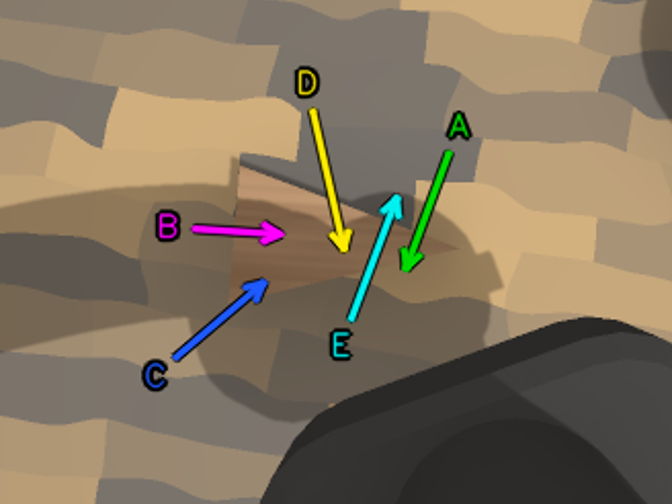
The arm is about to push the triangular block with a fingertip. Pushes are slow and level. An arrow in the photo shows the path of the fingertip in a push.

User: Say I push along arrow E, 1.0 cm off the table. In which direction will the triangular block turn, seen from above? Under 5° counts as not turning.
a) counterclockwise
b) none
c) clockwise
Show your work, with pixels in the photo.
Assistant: The push goes from (351, 319) to (396, 198).
In the photo, it goes mostly up.
The center of mass is at (313, 238).
The push's line passes right of the center of mass.
Pushing up, right of the center of mass, turns it counterclockwise.
Answer: a
